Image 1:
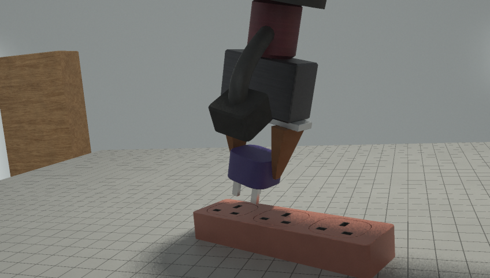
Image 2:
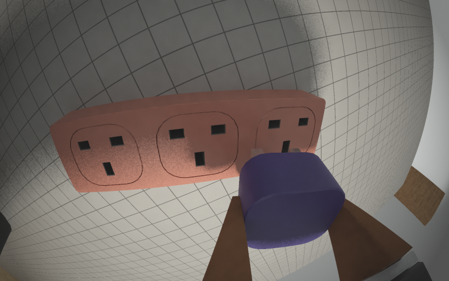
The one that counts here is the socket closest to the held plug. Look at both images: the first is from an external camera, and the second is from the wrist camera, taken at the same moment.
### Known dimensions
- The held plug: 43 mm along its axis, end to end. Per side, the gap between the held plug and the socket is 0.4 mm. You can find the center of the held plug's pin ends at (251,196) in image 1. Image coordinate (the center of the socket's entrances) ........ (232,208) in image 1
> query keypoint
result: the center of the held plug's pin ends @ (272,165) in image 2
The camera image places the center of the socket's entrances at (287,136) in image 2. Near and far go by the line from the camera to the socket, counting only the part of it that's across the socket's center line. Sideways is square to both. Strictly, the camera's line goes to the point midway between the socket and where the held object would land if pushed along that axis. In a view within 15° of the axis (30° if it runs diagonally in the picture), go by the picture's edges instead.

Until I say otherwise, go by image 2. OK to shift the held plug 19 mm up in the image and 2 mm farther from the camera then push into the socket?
No. Swing the held plug's back end 10° up in the image and 10° farther from the camera, pivoting on its tip. Then make that move, and guide it straight in.
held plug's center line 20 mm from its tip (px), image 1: (254,176)
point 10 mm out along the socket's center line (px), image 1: (231,198)
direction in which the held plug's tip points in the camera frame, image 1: [-0.11, 0.95, 0.29]
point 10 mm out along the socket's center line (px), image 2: (296,144)
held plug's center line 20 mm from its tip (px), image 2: (281,188)
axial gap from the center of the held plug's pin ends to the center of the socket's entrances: 10 mm
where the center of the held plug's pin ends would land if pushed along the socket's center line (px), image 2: (265,156)
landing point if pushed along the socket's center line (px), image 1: (252,207)
